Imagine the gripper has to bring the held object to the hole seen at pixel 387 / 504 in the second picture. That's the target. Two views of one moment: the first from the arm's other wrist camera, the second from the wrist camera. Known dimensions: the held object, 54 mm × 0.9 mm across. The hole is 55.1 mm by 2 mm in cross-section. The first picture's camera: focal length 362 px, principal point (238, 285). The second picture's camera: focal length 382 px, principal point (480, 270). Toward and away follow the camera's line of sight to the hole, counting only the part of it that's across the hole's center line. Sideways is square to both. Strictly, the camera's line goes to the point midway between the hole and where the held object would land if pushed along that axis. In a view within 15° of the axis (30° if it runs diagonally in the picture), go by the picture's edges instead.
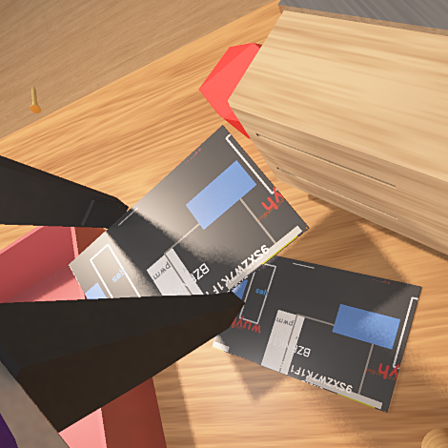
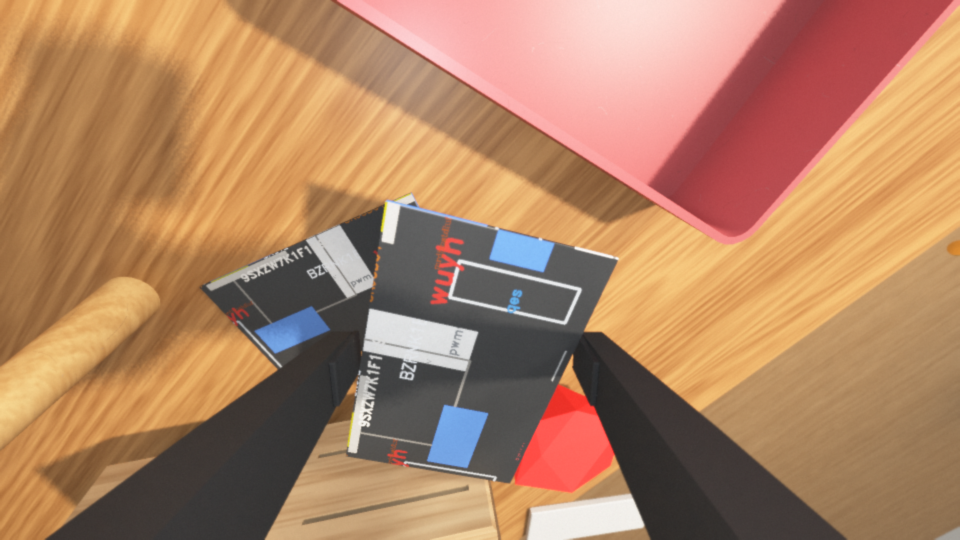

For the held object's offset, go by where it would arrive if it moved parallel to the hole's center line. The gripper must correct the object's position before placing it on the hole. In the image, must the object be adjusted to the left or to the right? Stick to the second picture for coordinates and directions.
To the left
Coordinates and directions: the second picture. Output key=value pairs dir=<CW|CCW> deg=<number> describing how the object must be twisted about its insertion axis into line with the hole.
dir=CCW deg=9
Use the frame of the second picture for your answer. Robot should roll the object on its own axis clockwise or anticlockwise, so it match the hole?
anticlockwise
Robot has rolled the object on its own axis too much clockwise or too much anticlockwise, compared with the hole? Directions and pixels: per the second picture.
clockwise
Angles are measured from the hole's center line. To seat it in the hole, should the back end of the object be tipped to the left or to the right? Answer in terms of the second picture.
left
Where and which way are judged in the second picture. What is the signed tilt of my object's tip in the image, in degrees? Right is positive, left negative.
-19°
